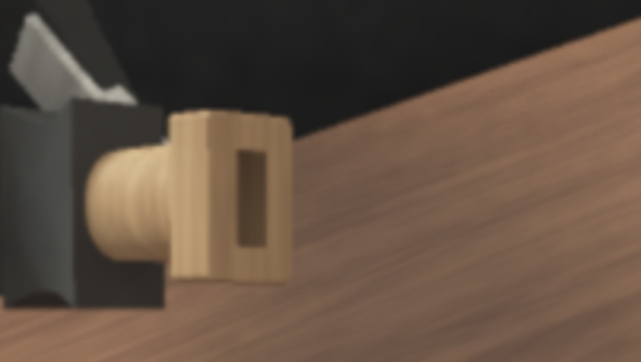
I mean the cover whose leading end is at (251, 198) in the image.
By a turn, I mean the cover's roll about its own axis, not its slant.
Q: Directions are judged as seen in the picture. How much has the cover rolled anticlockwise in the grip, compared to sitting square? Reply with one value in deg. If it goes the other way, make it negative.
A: -26
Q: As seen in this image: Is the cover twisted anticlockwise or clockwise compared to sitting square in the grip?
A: clockwise
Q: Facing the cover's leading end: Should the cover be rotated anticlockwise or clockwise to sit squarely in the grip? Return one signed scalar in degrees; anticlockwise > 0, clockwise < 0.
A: 26
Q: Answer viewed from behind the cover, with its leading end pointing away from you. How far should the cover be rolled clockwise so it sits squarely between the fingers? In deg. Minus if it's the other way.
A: 26
